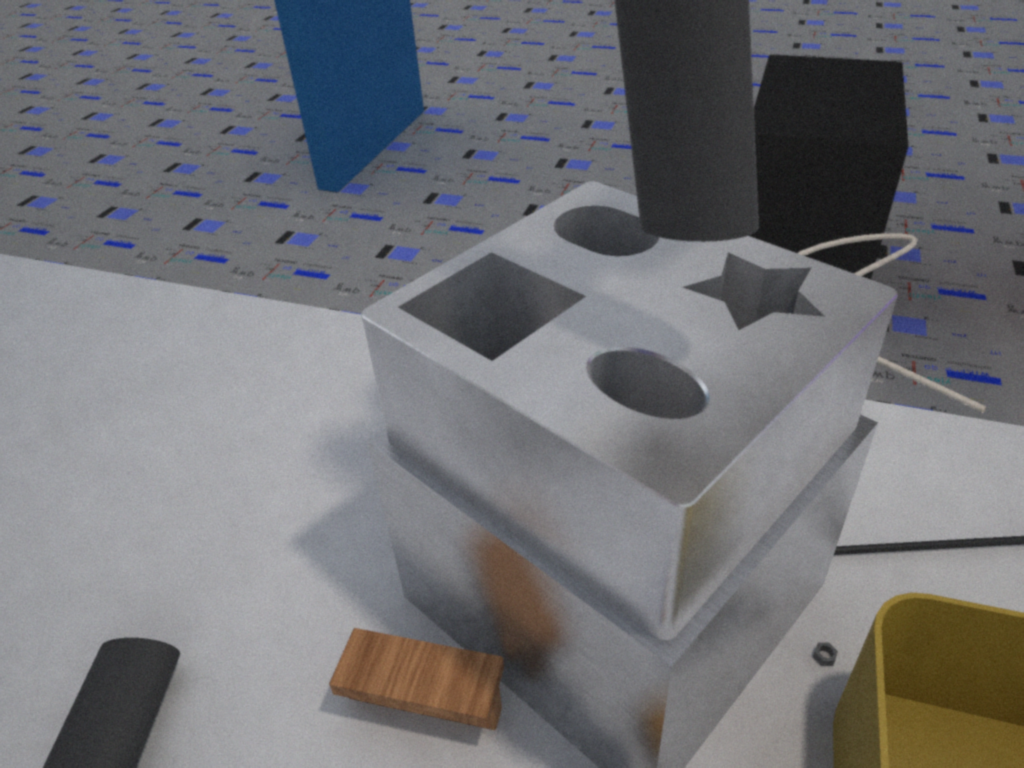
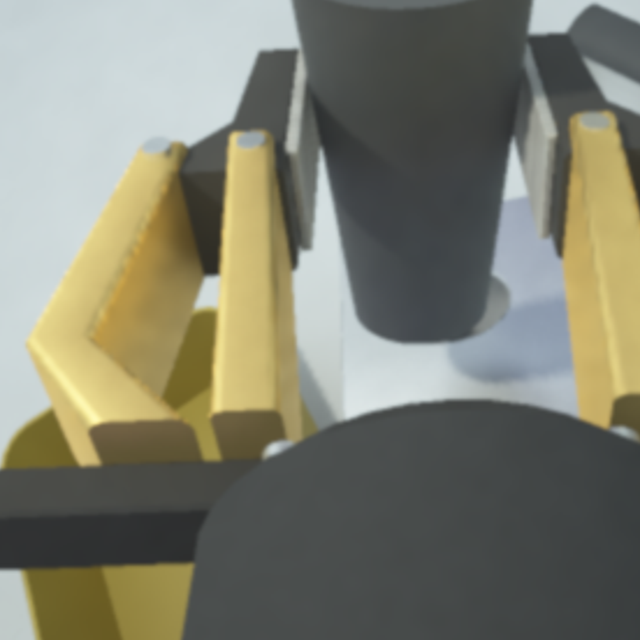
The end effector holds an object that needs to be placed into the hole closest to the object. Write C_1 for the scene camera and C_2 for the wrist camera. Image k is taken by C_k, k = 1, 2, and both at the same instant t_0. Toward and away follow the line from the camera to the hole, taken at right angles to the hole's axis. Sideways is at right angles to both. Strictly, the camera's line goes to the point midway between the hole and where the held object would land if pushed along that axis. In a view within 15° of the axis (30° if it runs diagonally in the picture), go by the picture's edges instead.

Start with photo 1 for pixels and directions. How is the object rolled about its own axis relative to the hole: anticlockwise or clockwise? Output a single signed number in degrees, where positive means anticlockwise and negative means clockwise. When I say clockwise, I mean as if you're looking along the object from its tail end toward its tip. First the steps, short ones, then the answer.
Across its tip, its midline runs from [646, 220] to [753, 232]
Matched to the hole, that would run from [645, 220] to [754, 232]
So it's rolled about 2° clockwise
Final answer: -2
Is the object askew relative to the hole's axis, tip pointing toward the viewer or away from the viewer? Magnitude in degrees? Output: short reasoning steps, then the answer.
If it were straight, the object would be seen about 61° from end-on
It's seen about 71° from end-on
Its tail end leans 71 - 61 = 10° away from the viewer, so its tip points toward the viewer
Final answer: toward, 10°
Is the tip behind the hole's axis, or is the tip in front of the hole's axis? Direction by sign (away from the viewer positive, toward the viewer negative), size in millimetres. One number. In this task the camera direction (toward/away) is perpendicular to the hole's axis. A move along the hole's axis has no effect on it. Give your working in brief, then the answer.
Photo 1: tip at [697, 226], hole at [646, 380]
Photo 2: tip at [420, 305], hole at [449, 303]
Let g be the gap along the axis, d the offset away from photo 1's camera, and s the offset to the right in photo 1
s ≈ 11.4 mm
In photo 1 it looks 48.4 mm out along the axis: 0.76 g + 0.65 d - 0.02 s = 48.4
In photo 2 it looks 3.8 mm out along the axis: 0.44 g - 0.88 d - 0.17 s = 3.8
Solving: g = 48.7 mm, d = 17.8 mm
Final answer: 17.8
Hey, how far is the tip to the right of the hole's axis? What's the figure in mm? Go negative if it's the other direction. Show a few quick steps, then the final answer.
Tip at [697, 226], hole at [646, 380]
Gap along the axis ≈ 48.5 mm
Pushed straight in, it lands at [683, 350]
Its miss has a component of 34.3 px to the right
Scale that way ≈ 3.0 px/mm
Offset = 34.3 / 3.0 = 11.4 mm
Final answer: 11.4
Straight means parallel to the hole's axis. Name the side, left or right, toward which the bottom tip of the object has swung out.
right
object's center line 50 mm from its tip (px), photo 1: [683, 53]
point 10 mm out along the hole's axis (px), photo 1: [647, 357]
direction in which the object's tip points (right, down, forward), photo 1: [0.18, 0.87, 0.46]
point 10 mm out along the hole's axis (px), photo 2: [443, 292]
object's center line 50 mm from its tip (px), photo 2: [418, 231]
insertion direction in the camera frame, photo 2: [0.30, 0.57, 0.77]
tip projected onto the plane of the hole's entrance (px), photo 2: [455, 360]
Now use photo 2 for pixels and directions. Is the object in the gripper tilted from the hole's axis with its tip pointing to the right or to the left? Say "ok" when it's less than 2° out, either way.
left
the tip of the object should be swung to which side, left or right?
right
